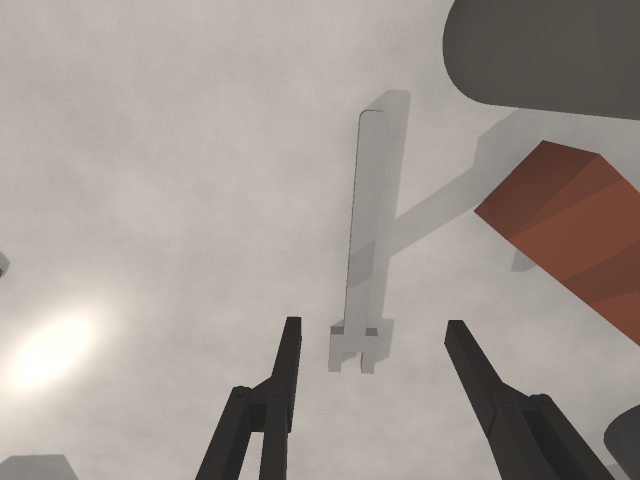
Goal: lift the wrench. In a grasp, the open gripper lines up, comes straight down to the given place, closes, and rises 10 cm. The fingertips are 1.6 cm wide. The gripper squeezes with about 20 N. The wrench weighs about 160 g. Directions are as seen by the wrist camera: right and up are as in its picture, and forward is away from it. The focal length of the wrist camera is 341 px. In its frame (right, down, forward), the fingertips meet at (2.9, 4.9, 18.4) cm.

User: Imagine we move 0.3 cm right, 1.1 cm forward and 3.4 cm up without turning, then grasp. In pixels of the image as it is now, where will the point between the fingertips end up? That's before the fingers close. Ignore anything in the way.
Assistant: (374, 266)

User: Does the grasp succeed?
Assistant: Yes
